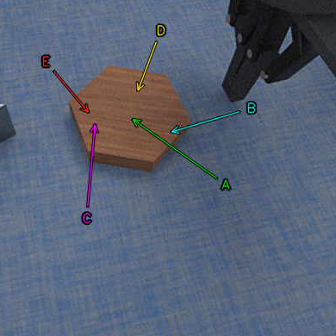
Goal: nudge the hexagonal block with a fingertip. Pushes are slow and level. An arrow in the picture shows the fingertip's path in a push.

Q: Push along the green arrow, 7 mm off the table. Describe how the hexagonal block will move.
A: It slides along with almost no turn.
